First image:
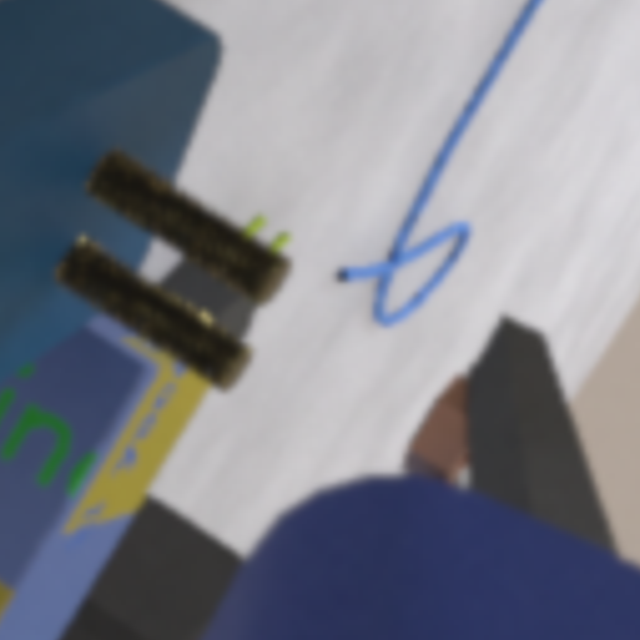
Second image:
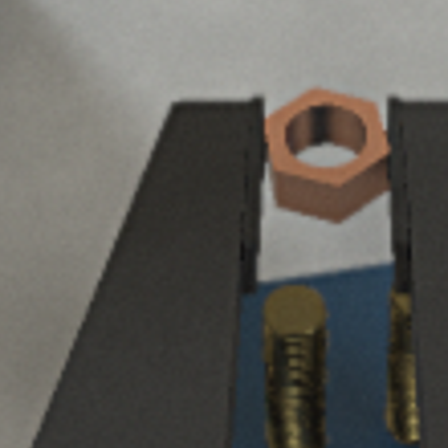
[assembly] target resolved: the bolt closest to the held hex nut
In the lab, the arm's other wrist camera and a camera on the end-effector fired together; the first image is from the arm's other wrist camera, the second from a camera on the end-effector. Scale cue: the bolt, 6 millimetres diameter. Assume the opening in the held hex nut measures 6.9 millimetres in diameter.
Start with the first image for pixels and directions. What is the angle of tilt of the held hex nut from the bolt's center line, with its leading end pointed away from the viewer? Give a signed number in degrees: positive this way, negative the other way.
-1

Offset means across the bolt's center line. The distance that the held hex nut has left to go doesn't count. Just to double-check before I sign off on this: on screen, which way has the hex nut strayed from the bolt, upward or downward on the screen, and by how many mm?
Downward, 3.2 mm
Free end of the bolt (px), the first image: [276, 283]
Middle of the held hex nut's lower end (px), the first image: [428, 420]
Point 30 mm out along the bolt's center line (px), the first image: [528, 446]
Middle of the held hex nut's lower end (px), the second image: [326, 176]
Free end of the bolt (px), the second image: [294, 309]
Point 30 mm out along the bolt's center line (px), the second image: [290, 87]
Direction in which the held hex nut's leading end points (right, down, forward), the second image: [0.01, 0.74, 0.67]
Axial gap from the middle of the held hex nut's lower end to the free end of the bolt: 2.03 cm
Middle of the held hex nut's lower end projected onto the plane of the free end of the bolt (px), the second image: [326, 319]
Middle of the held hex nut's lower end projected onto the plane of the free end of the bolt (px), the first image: [259, 310]

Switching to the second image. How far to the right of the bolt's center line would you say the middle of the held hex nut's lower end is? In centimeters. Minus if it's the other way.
0.29

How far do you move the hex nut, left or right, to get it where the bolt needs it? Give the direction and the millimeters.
2.9 mm left
